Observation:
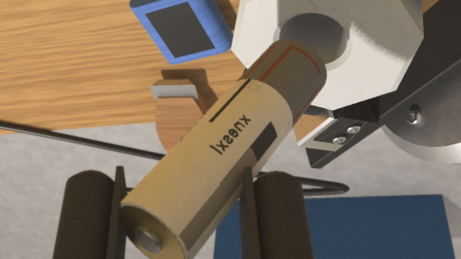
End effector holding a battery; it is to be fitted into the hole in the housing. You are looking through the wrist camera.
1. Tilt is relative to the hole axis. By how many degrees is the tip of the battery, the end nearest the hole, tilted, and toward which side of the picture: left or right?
19° to the right
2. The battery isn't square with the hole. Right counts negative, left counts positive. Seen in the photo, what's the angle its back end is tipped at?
19°
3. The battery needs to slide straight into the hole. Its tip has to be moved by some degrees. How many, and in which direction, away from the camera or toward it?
3 degrees, toward the camera.
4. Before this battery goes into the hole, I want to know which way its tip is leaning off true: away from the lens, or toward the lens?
Away from the lens
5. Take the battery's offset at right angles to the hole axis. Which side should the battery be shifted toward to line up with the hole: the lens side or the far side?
the lens side
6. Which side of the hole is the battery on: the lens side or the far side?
the far side
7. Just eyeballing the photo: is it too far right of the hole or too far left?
It's too far left.
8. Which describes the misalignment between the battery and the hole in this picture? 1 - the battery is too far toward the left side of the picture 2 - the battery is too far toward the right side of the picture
1
